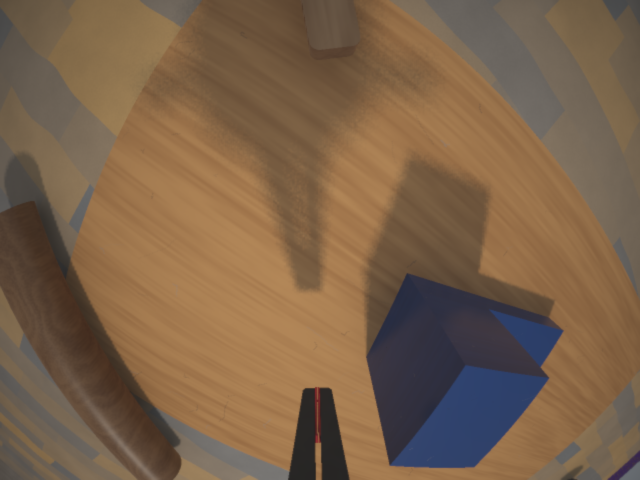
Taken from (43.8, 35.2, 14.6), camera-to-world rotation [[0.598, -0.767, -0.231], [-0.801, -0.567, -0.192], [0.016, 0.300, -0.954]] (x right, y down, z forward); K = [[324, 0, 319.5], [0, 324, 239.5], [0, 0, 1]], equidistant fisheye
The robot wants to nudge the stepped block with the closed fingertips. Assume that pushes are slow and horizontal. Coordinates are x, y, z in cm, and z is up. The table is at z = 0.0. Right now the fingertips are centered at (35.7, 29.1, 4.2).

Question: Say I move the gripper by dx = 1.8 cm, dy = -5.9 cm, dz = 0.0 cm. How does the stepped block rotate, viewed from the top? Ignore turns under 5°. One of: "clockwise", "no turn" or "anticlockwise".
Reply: anticlockwise
